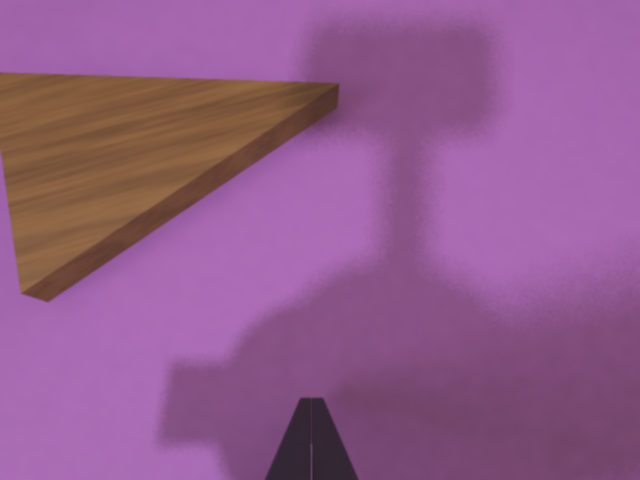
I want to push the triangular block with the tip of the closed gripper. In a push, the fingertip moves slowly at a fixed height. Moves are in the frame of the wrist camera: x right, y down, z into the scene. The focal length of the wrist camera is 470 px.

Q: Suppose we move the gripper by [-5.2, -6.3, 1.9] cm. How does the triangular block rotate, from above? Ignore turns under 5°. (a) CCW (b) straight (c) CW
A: b
